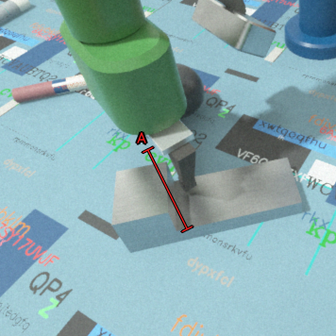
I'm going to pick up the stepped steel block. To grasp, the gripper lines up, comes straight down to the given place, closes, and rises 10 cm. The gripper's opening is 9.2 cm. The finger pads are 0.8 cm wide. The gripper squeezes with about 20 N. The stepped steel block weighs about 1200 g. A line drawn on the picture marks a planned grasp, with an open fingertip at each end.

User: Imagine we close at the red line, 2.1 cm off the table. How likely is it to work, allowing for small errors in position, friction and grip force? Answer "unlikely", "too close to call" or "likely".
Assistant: unlikely
